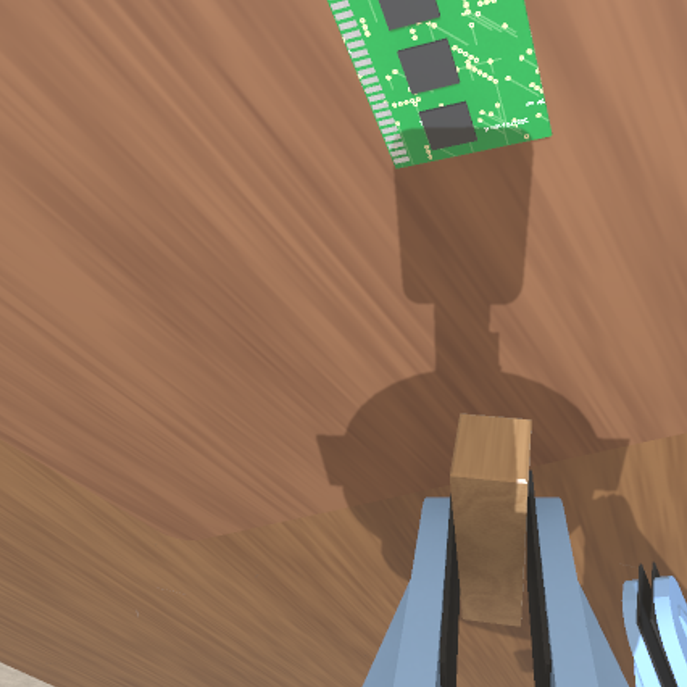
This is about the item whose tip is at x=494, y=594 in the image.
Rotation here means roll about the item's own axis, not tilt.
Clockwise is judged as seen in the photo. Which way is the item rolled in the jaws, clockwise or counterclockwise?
clockwise
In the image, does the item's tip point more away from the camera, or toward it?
away
